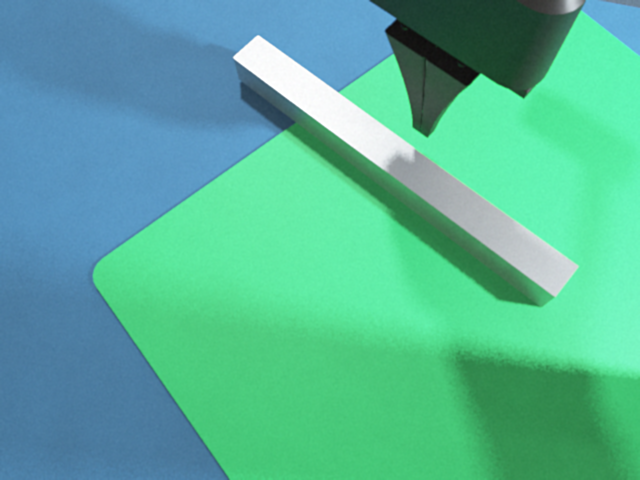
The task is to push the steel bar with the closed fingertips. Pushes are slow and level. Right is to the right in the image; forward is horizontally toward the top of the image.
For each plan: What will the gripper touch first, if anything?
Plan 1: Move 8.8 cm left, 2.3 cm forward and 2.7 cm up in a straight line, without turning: Nothing
